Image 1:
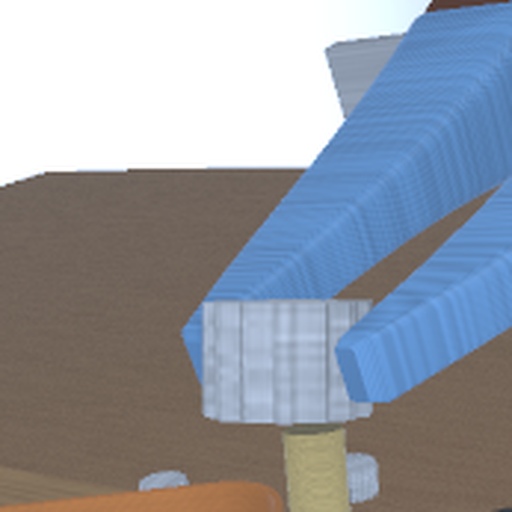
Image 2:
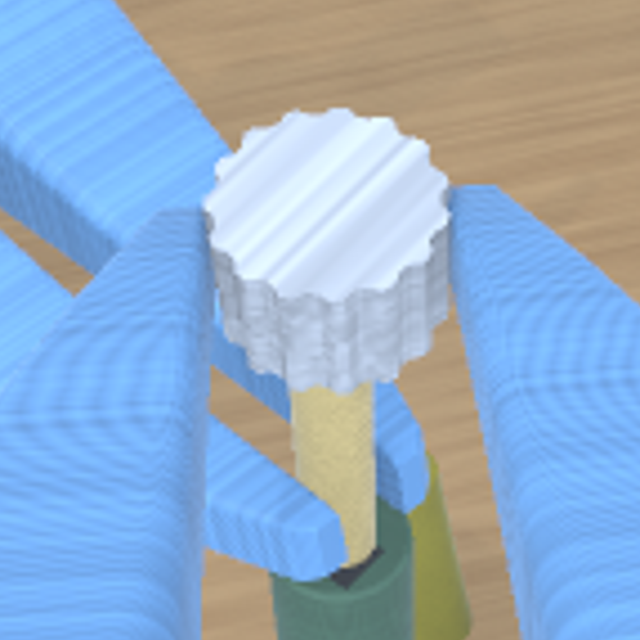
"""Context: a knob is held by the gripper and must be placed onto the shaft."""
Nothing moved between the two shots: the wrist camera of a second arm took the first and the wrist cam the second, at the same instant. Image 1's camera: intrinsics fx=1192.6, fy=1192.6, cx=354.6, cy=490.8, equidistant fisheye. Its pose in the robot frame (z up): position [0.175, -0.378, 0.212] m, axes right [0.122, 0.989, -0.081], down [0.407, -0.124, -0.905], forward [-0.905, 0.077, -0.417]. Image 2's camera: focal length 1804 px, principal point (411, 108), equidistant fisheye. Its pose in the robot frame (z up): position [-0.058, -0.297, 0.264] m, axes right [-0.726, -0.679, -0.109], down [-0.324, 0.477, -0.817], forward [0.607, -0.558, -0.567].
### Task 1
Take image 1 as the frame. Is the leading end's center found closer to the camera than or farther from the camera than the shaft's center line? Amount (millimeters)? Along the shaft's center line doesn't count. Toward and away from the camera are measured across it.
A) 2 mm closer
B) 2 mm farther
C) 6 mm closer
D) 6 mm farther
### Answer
A
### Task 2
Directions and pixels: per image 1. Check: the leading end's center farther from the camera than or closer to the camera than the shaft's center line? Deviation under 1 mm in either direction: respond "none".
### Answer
Closer
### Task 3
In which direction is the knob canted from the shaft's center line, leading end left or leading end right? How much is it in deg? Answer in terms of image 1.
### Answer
5 degrees left
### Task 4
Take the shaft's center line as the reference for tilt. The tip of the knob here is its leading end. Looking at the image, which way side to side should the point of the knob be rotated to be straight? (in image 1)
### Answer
Right
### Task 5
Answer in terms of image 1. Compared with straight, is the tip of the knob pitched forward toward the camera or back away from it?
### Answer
The tip is pitched forward toward the camera.
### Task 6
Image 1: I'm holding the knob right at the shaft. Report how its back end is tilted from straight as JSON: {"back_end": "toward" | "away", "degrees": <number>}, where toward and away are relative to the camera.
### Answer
{"back_end": "away", "degrees": 4}
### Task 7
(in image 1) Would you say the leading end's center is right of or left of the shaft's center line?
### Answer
Left
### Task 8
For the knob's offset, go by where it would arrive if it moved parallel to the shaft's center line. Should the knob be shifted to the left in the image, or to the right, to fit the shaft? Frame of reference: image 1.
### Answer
It should be shifted to the right.
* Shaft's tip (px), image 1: (313, 428)
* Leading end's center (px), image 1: (287, 413)
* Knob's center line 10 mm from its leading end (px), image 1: (287, 331)
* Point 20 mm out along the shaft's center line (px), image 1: (299, 267)
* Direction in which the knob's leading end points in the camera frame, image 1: [0.00, 0.98, 0.18]
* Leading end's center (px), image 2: (333, 296)
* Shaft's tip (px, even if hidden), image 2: (328, 348)
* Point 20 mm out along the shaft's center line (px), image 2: (320, 188)
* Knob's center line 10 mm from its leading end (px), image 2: (328, 227)
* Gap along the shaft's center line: 3 mm
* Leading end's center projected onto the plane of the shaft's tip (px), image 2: (334, 315)
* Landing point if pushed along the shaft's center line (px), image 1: (289, 434)
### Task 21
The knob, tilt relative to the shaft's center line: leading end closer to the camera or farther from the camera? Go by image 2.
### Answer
Farther
